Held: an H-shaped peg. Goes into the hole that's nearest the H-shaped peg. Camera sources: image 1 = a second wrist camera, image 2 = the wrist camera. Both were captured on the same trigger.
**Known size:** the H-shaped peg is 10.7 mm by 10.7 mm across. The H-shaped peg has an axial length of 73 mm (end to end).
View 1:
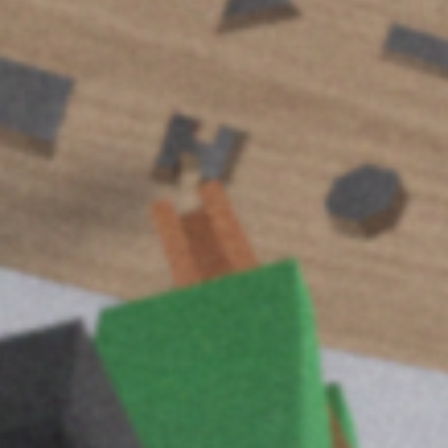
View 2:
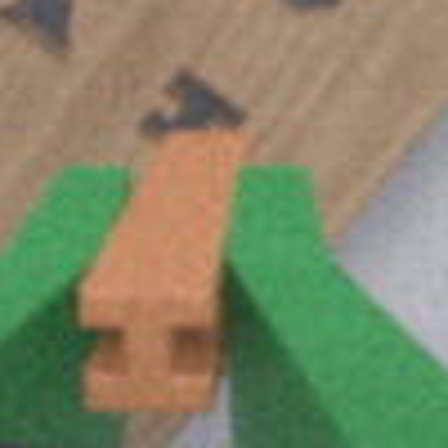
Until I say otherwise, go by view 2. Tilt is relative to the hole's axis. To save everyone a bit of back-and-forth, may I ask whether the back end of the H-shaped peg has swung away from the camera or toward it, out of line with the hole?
Toward
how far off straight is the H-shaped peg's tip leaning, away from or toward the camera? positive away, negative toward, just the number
+6°
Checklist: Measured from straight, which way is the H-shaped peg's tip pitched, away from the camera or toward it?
The tip is pitched 6° away from the camera.
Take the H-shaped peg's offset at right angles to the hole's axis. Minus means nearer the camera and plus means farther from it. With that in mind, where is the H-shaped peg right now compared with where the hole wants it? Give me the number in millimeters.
+1.3 mm
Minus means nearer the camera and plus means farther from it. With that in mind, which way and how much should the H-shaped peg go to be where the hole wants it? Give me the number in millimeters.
-1.3 mm
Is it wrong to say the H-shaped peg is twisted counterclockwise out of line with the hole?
No
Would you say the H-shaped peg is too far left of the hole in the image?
No
